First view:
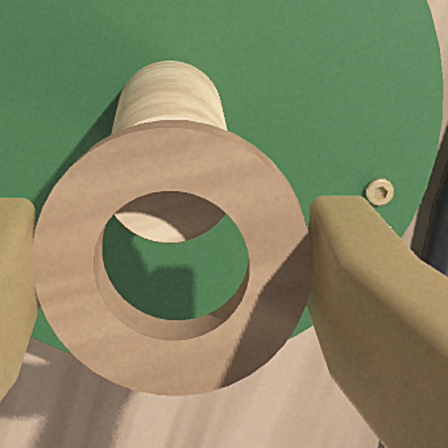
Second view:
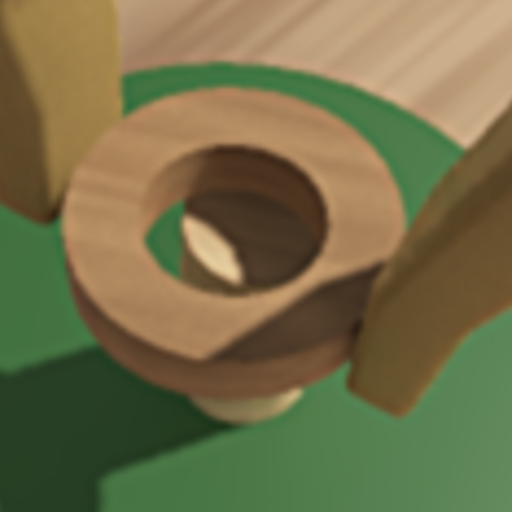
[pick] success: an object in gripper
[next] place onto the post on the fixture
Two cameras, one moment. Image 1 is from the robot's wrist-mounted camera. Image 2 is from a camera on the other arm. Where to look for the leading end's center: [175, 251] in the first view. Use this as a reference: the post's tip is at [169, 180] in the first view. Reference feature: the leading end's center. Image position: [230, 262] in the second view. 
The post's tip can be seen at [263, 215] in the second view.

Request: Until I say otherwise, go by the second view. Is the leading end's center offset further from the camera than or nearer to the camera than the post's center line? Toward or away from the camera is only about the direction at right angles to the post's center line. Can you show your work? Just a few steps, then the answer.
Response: The second view: leading end at [230, 262], post at [263, 215]
The first view: leading end at [175, 251], post at [169, 180]
Let g be the gap along the axis, d the offset away from the second view's camera, and s the offset to the right in the second view
s ≈ -2.7 mm
In the second view it looks -4.9 mm out along the axis: 0.52 g + 0.85 d + 0.01 s = -4.9
In the first view it looks 8.6 mm out along the axis: 0.32 g - 0.87 d - 0.38 s = 8.6
Solving: g = 3.0 mm, d = -7.6 mm
Answer: nearer
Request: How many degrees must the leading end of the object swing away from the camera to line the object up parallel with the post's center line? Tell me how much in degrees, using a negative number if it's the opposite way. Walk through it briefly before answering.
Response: If it were straight, the object would be seen about 30° from end-on
It's seen about 37° from end-on
Its tail end leans 37 - 30 = 7° further from the camera, so its leading end points nearer to the camera
Answer: 7
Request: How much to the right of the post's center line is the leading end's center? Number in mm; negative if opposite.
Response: -2.7
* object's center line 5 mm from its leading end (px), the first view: [172, 263]
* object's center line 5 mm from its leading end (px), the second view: [233, 230]
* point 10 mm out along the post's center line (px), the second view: [270, 160]
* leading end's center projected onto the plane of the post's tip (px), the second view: [228, 278]
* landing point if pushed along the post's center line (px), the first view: [175, 241]
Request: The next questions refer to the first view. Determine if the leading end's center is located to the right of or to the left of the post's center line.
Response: right
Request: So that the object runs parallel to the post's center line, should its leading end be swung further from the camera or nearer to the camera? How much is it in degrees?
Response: 7° nearer
